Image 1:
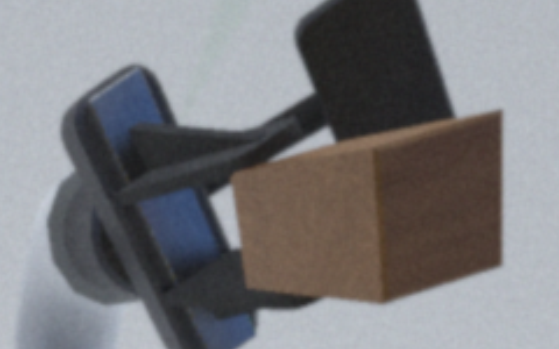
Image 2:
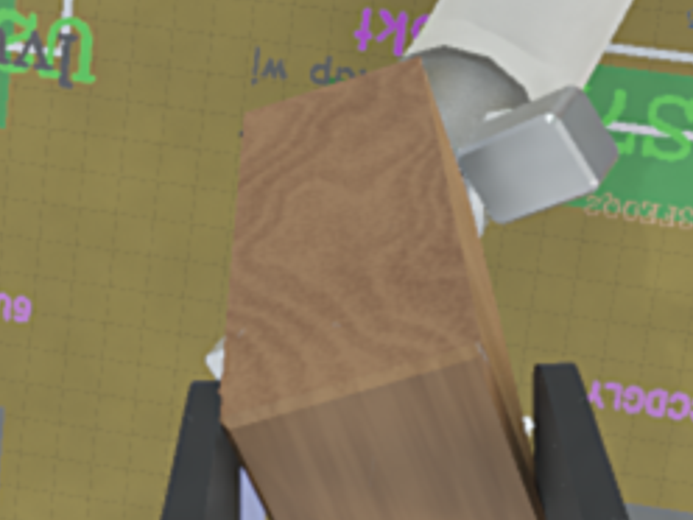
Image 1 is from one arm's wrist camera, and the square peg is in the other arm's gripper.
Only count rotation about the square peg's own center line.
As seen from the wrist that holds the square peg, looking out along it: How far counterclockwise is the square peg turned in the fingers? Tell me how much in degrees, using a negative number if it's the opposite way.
16
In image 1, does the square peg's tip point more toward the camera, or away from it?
toward
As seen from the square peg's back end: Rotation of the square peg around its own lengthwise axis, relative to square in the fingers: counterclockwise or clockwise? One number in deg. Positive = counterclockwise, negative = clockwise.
16
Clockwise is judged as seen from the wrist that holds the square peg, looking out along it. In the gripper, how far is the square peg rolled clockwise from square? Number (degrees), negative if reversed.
-16
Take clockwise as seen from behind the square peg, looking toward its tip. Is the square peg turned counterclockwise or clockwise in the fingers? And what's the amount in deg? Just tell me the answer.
16 degrees counterclockwise
